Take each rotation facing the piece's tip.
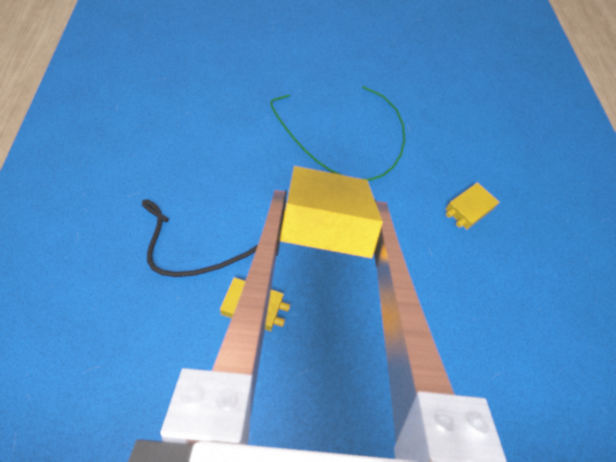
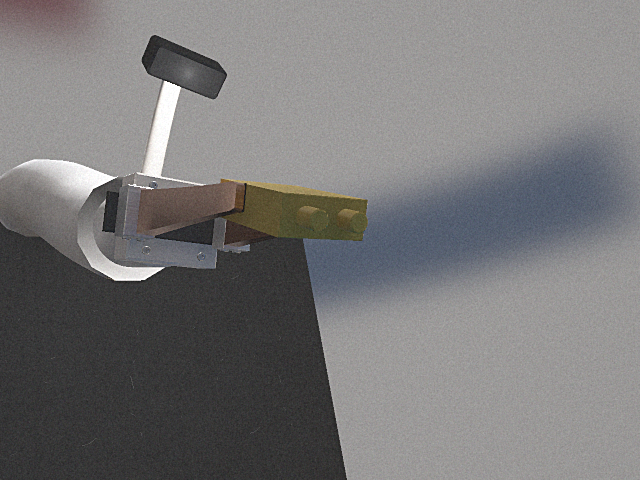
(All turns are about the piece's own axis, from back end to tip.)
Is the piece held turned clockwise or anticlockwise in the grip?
Anticlockwise
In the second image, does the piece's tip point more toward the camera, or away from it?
Toward
